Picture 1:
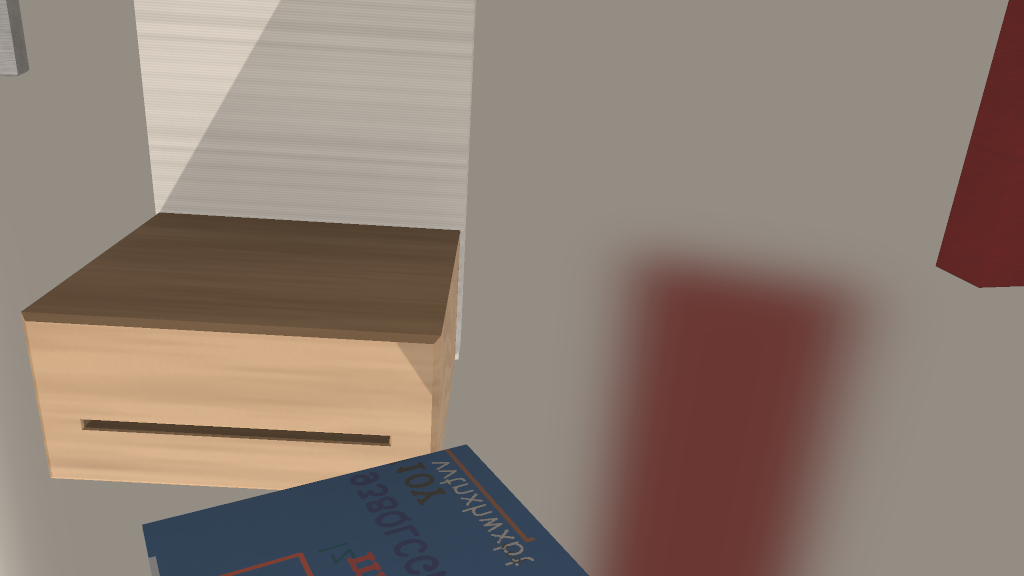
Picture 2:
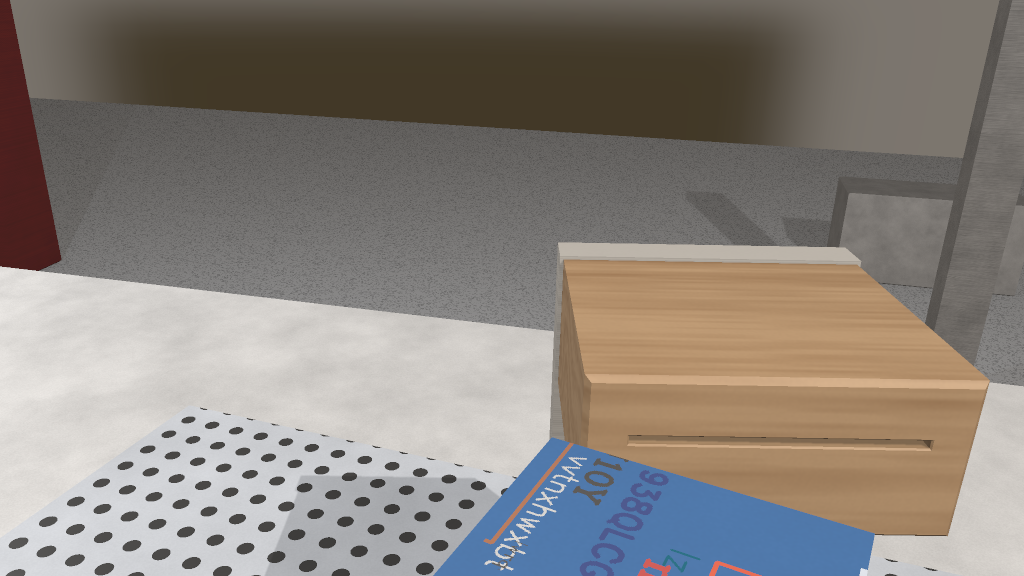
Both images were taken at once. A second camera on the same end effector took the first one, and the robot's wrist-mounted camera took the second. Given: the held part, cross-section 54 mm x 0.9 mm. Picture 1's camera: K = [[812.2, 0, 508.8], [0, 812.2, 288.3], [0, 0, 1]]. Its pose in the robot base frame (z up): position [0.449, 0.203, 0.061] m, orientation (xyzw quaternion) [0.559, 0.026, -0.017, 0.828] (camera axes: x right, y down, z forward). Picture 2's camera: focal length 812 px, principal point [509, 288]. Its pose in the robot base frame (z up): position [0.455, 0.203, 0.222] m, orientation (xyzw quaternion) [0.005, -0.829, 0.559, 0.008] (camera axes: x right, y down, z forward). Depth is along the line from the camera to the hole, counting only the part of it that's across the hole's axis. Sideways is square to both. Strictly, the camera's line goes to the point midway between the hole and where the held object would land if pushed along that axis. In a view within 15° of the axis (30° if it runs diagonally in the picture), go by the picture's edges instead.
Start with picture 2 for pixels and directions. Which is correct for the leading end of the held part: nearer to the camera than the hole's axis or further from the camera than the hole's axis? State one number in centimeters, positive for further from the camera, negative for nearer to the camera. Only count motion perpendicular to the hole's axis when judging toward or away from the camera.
-0.8
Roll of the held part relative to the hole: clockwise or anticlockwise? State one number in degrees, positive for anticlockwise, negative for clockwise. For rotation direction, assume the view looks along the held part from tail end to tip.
+1
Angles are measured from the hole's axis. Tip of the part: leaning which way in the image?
Right
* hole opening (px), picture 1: [236, 432]
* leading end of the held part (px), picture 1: [319, 482]
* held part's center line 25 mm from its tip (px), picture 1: [370, 572]
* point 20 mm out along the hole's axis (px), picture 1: [197, 501]
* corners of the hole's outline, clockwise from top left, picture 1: [85, 420], [385, 436], [385, 444], [87, 428]
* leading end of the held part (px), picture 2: [699, 482]
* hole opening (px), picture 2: [780, 443]
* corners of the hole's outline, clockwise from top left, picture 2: [633, 436], [928, 441], [926, 449], [632, 444]
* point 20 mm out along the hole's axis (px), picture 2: [819, 512]
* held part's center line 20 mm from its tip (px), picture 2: [659, 558]
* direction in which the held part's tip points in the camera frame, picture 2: [0.48, -0.36, 0.80]
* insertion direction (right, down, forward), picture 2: [0.00, -0.37, 0.93]
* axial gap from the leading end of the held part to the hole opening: 1.3 cm
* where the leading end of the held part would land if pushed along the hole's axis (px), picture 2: [683, 439]
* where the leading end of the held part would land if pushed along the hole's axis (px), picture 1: [334, 439]
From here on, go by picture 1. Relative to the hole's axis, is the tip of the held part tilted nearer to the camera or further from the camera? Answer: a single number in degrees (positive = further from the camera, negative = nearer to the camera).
+15
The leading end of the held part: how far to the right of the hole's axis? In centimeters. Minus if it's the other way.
+1.6
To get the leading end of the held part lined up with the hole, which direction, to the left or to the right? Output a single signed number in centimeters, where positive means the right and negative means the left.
-1.6
